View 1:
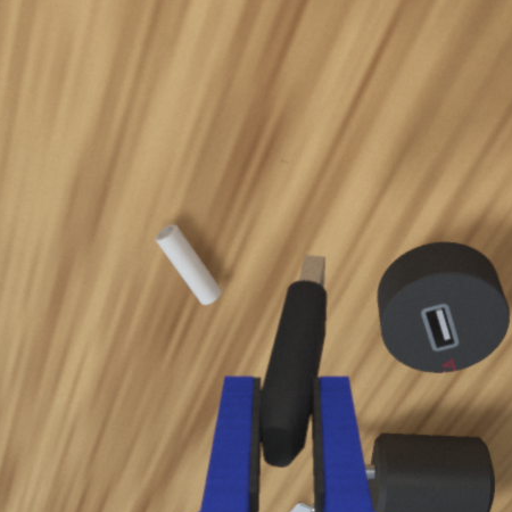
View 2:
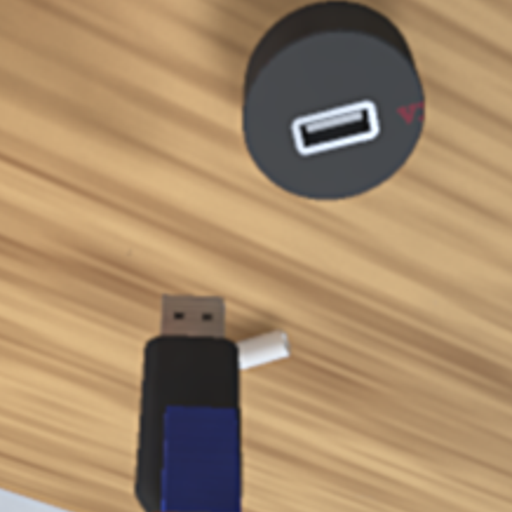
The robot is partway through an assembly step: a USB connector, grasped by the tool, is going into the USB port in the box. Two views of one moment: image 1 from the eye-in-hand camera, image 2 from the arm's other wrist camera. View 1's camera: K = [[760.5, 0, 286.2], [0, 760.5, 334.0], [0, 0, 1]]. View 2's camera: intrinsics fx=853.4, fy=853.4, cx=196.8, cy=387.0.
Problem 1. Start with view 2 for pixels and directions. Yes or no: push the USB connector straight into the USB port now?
No. Swing the USB connector's tail end 2.3° left and 8.2° closer to the camera, pivoting on its tip. Twist it 20.2° counterclockwise, as seen from its tail end. Move the USB connector 25.8 mm right and 29.5 mm closer to the camera. Then push it straight in.
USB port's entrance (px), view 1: (440, 328)
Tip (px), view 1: (314, 277)
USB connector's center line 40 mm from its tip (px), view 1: (285, 410)
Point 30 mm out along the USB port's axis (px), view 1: (459, 412)
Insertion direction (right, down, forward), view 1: [0.02, -0.62, 0.78]
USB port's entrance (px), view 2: (335, 128)
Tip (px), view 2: (192, 302)
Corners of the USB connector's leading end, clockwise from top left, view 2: (161, 292), (224, 295), (223, 312), (161, 309)
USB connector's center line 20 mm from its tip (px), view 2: (191, 383)
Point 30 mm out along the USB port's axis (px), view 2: (347, 219)
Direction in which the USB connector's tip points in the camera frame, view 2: [0.01, -0.78, 0.63]
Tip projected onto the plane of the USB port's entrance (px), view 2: (196, 267)
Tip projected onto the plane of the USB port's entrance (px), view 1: (314, 248)
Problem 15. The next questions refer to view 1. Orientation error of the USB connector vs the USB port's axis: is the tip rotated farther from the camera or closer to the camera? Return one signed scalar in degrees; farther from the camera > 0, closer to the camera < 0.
-1.7
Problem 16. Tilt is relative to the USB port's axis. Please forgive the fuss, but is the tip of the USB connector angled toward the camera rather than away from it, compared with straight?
Yes
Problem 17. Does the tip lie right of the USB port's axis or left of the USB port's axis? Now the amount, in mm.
Left, 27.3 mm
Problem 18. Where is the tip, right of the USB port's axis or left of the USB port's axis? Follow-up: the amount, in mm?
Left, 27.3 mm
